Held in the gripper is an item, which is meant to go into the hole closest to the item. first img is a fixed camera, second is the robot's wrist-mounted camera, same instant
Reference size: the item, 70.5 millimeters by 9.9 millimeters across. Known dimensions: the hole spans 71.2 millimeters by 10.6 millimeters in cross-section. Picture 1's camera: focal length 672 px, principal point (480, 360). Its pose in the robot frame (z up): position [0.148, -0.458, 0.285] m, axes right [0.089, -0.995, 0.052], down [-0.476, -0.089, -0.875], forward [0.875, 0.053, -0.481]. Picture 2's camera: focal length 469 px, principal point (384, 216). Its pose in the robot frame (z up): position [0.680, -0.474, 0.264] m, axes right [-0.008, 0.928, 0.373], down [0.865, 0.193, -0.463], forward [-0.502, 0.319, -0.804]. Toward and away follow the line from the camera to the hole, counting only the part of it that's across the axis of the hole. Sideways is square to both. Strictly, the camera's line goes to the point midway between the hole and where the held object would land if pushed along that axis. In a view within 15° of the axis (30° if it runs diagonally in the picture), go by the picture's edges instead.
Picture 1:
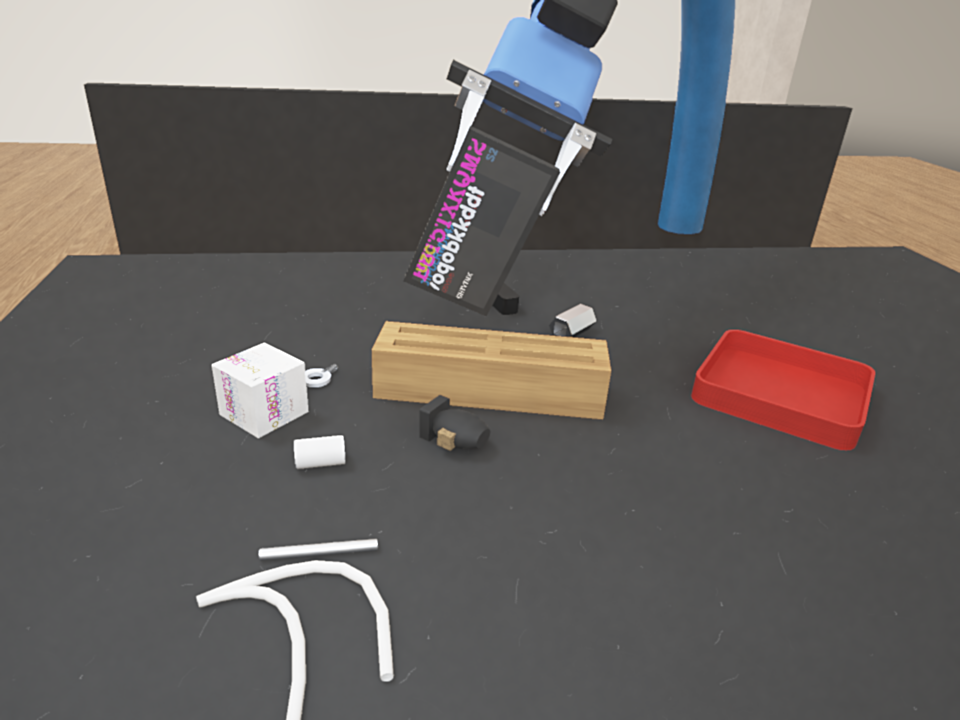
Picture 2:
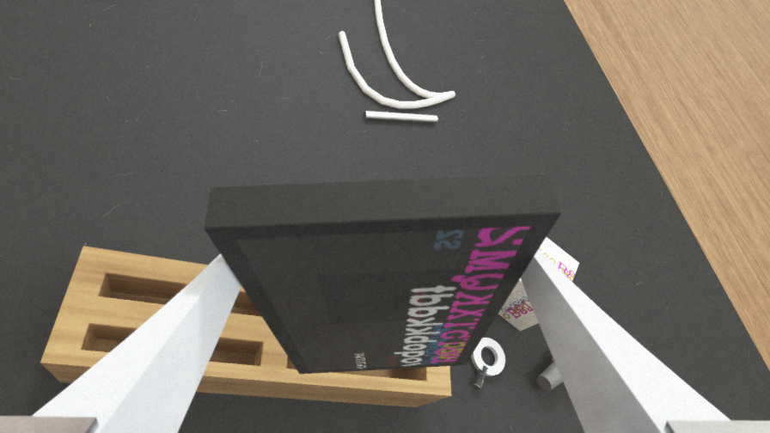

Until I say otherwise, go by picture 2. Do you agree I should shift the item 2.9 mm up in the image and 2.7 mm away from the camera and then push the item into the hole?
Not yet. Tilt the item's back end 13° down in the image and 18° away from the camera, pivoting on its tip. Turn it 3° clockwise, as seen from its back end. Then make that move, and guide it straight in.
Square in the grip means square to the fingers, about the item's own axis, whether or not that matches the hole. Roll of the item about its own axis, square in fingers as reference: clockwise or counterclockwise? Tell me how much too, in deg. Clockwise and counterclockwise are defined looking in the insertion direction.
Counterclockwise, 3°
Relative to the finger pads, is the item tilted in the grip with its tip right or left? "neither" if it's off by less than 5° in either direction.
neither
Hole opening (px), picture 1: (443, 332)
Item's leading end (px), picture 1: (445, 296)
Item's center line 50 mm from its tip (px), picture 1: (471, 241)
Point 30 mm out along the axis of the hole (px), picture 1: (444, 298)
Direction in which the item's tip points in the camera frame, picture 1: [-0.41, 0.77, 0.48]
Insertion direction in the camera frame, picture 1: [-0.05, 0.87, 0.48]
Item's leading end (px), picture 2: (382, 358)
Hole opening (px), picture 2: (360, 363)
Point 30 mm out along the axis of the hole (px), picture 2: (383, 349)
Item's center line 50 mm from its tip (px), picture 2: (382, 320)
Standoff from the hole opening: 30.2 mm
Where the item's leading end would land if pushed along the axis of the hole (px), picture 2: (359, 371)
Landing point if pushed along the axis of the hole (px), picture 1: (444, 330)
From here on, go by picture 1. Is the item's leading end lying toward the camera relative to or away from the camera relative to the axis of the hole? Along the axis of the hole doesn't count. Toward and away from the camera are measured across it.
Away
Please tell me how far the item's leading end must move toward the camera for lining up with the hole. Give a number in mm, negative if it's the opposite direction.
3.8
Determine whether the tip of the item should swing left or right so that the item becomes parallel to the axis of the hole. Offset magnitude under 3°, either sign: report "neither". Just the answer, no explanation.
Right
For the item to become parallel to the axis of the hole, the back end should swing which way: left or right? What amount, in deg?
Left, 21°
